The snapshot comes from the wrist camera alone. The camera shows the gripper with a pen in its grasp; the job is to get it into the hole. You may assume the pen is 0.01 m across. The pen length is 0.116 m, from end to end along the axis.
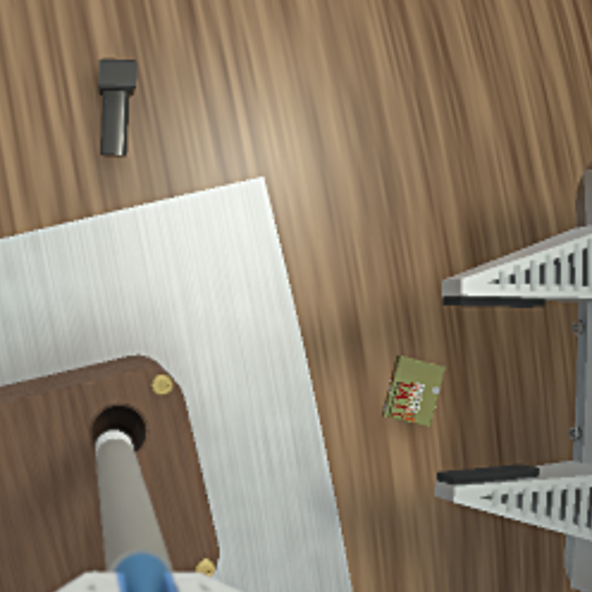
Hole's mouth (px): (119, 433)
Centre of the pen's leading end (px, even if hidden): (113, 448)
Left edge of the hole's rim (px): (91, 433)
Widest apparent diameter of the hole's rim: 55 px
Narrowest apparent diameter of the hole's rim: 53 px
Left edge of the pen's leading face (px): (98, 448)
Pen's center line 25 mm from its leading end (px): (117, 468)
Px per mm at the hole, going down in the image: 3.5
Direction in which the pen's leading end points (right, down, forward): [-0.02, 0.02, 1.00]
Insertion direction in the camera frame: [-0.02, 0.02, 1.00]

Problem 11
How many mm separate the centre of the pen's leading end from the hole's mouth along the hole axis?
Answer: Can't tell exactly from nearly end-on: roughly 9 to 34 mm. A side view would help.
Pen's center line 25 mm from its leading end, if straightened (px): (117, 468)
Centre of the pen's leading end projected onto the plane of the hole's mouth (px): (111, 439)

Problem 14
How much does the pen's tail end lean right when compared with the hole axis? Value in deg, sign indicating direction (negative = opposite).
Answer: 0

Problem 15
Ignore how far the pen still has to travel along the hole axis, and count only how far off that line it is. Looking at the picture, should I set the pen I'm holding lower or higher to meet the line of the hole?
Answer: higher

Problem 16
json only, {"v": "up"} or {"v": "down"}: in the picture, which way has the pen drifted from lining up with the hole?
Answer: {"v": "down"}

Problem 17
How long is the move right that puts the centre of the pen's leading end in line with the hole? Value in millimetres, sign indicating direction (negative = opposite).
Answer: +2

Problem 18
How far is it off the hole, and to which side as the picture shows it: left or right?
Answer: 2 mm to the left
